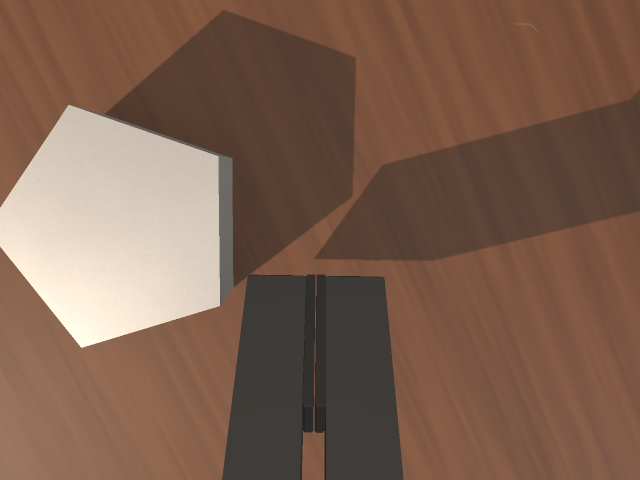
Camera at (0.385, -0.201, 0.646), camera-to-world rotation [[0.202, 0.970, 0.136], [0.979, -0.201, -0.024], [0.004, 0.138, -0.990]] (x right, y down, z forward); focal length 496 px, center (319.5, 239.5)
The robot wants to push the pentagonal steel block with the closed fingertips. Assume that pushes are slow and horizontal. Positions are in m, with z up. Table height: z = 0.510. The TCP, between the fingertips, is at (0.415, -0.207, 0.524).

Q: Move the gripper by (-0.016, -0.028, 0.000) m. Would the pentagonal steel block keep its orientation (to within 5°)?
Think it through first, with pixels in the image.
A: The push goes from (315, 291) to (190, 251).
In the image, it goes mostly left.
The center of mass is at (130, 226). Projected to the push's height, it's at (123, 228).
The push's line passes through the center of mass.
Pushing left, through the center of mass, slides it with almost no turn.
Answer: Yes

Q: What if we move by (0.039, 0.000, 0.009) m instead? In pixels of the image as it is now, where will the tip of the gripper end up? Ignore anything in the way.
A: (348, 453)
